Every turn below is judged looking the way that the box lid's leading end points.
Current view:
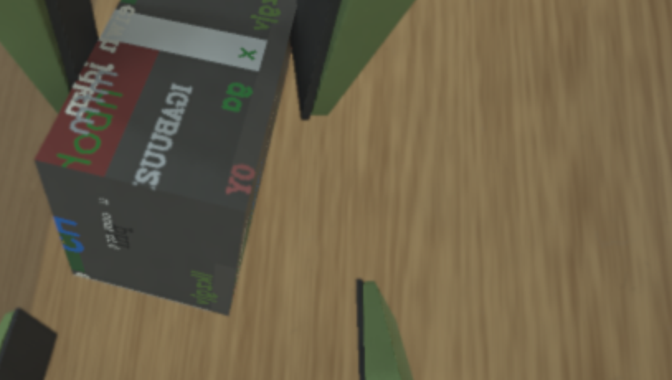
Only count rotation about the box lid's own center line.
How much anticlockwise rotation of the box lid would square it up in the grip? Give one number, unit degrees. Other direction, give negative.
16
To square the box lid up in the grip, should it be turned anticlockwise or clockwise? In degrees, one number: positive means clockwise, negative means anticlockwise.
-16
